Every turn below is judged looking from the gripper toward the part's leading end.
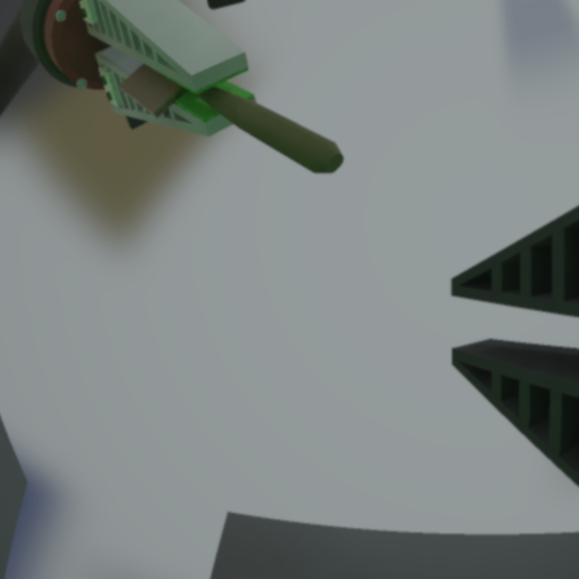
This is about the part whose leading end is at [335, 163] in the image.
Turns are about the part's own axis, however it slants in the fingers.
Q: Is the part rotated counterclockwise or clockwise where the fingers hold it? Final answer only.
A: clockwise
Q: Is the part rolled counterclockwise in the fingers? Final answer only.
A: no
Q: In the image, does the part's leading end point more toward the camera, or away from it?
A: toward
